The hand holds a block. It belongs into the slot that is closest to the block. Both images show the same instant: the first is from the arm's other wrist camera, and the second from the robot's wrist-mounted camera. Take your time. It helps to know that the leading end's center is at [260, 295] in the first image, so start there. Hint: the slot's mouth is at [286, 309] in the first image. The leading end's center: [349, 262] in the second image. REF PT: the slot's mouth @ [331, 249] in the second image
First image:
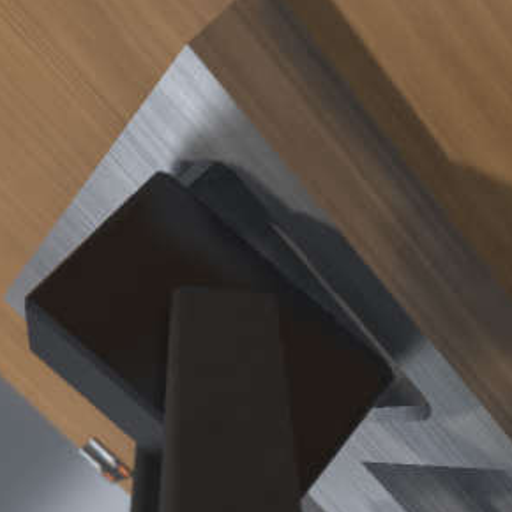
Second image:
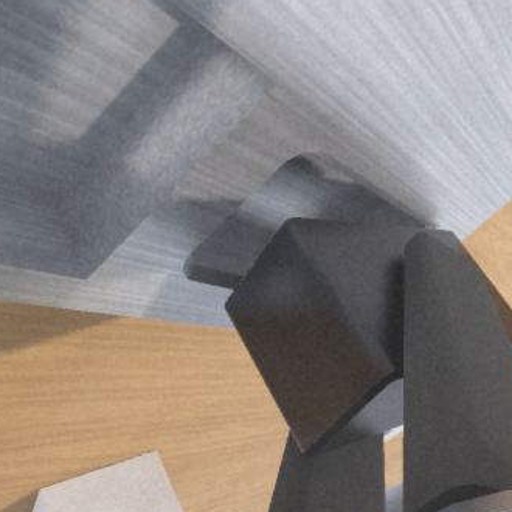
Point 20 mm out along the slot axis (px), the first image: [215, 390]
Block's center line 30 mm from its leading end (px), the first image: [147, 422]
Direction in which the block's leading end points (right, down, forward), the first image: [0.63, -0.72, 0.29]
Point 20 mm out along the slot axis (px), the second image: [385, 332]
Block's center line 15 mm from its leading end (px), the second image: [388, 322]
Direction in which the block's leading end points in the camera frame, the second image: [-0.52, -0.77, 0.36]
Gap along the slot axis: 2.0 mm
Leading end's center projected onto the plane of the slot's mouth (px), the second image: [344, 254]
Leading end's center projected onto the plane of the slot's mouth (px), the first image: [267, 287]
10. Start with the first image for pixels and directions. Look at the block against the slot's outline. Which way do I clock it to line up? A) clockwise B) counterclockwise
A
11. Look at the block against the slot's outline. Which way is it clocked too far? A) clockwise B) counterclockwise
B
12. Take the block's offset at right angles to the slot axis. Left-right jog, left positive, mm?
-4.9 mm
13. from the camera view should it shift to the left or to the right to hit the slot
to the right
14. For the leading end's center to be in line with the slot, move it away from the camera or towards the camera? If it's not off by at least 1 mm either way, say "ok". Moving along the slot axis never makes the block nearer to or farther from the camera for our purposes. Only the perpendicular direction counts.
Away
